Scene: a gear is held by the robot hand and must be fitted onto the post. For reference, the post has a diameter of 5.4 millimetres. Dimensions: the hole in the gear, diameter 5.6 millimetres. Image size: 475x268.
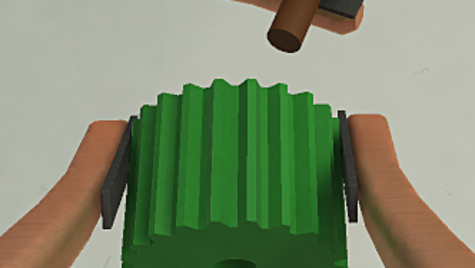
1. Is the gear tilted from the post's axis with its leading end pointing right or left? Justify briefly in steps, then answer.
Leading end at (236, 131)
10 mm back along its center line: (235, 201)
If it were straight, that would be at (208, 194)
The difference has a component of 27.4 px right
At about 7.62 px/mm, that's 27.4 / 7.62 = 3.6 mm
Its back end leans asin(3.6 / 10) = 21° that way, so its leading end points left
=> left
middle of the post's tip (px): (283, 40)
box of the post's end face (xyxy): [266, 28, 300, 52]
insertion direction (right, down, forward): [0.34, -0.66, 0.67]
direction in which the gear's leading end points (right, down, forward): [-0.02, -0.76, 0.65]
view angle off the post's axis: 56 degrees
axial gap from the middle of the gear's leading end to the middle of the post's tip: 16.3 mm
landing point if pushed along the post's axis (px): (277, 41)
